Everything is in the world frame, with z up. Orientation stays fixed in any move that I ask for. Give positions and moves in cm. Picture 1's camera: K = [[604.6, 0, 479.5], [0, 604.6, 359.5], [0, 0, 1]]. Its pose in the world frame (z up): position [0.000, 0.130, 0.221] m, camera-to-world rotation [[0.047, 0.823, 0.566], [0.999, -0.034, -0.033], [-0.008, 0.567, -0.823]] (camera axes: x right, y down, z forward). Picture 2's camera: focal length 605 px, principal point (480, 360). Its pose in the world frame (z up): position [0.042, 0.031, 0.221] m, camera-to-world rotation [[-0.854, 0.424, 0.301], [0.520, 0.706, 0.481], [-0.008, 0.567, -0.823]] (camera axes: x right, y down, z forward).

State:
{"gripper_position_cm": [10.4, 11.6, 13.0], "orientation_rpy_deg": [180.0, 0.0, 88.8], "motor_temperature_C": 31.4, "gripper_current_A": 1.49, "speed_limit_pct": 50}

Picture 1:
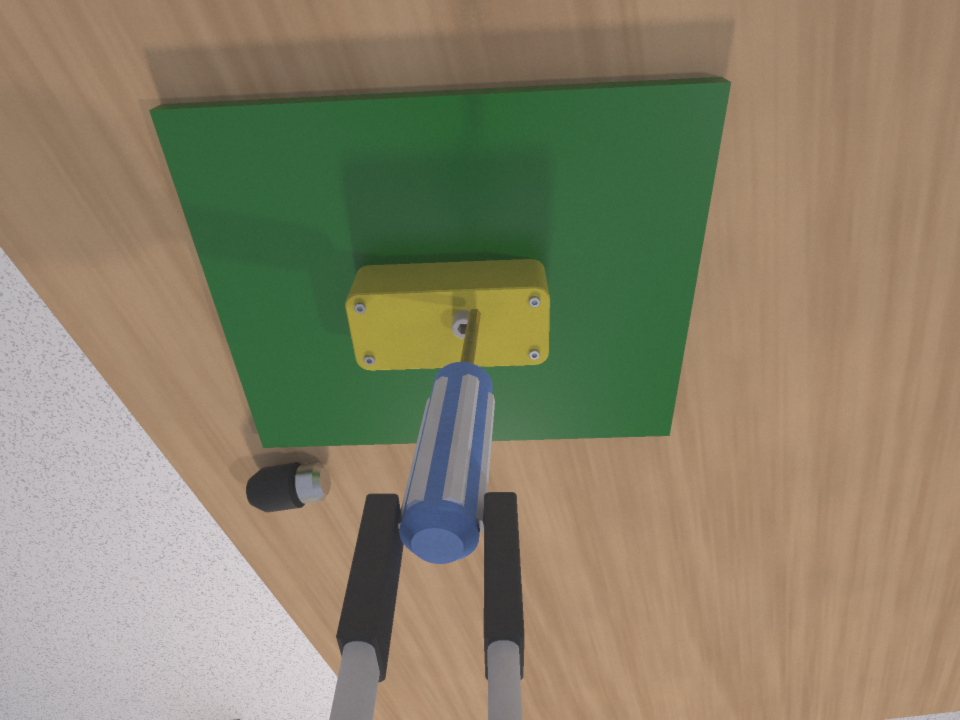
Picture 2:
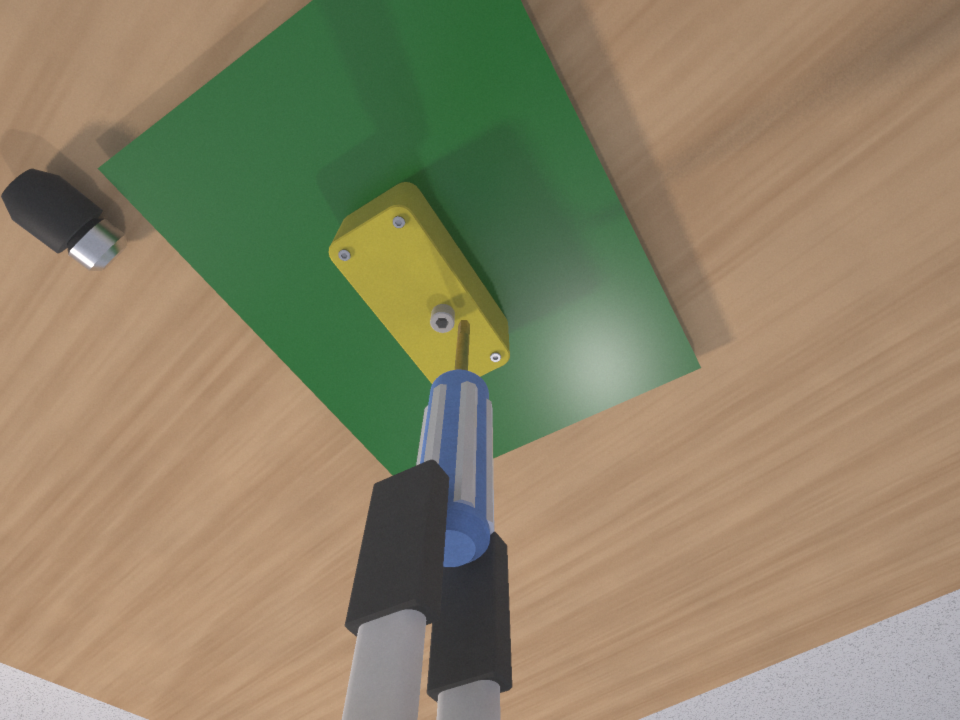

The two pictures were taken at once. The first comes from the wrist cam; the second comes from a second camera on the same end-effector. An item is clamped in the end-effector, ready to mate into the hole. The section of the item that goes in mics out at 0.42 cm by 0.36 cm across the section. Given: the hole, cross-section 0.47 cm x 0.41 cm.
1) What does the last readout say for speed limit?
50%
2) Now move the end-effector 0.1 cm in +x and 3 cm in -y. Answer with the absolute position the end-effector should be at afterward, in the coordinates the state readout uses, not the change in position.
[10.5, 8.6, 13.0]
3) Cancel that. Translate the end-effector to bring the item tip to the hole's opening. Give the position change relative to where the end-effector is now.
[0.6, -0.4, 0.0]
